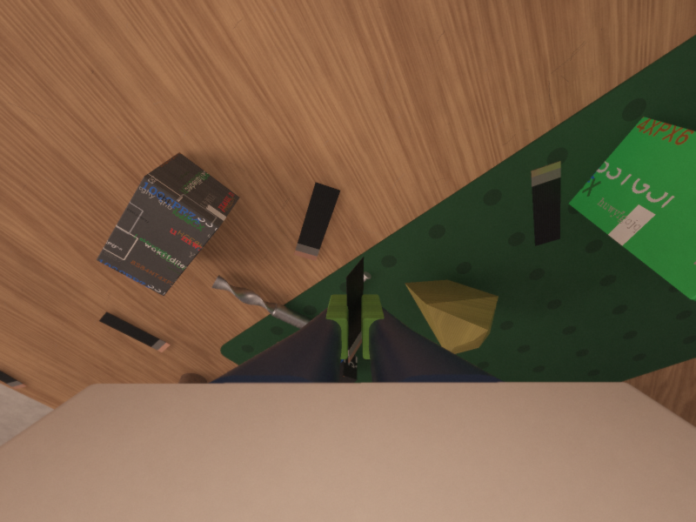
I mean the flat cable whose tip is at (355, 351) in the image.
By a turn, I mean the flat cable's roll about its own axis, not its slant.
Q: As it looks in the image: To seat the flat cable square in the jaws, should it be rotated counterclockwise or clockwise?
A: counterclockwise
